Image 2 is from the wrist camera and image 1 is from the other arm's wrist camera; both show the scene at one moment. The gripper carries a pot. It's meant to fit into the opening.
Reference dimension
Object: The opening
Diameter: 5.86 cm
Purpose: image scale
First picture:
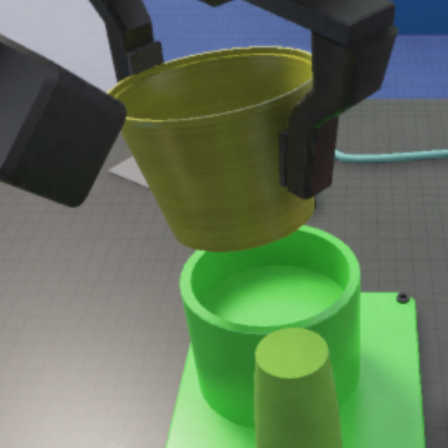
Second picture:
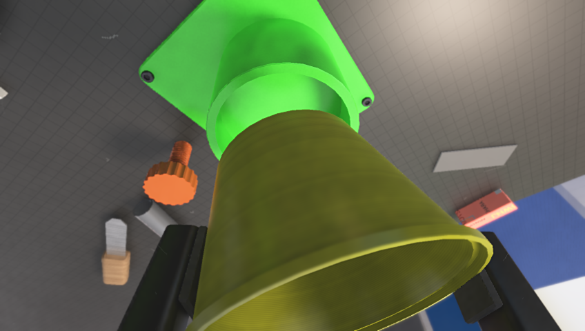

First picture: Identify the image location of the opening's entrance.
(270, 273)
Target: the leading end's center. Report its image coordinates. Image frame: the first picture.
(244, 216)
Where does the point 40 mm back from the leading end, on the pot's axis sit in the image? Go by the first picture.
(217, 100)
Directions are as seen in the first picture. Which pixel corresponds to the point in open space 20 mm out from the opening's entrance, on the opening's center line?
(266, 228)
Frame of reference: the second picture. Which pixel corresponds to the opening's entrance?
(284, 136)
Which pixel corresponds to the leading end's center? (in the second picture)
(290, 170)
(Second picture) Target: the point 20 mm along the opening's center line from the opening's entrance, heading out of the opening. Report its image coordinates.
(287, 168)
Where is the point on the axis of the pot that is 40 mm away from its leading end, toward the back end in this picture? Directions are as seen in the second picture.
(333, 290)
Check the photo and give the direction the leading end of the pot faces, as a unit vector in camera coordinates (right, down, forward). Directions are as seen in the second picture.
[-0.26, -0.70, 0.67]
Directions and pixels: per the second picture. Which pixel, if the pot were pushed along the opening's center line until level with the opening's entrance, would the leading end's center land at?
(285, 118)
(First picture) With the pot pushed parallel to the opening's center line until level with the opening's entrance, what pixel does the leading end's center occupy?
(252, 285)
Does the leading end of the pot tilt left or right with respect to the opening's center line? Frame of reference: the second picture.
left
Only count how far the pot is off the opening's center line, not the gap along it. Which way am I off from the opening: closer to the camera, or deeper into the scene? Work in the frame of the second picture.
Closer to the camera.
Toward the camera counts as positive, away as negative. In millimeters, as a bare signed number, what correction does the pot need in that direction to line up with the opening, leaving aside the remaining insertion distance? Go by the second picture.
-9
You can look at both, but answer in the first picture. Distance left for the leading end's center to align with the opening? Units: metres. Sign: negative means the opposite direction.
-0.007
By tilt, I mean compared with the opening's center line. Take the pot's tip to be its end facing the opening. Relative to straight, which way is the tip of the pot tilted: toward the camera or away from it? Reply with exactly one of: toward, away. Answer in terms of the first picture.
toward
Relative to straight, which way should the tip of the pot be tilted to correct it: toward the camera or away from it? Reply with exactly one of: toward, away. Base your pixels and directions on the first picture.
away
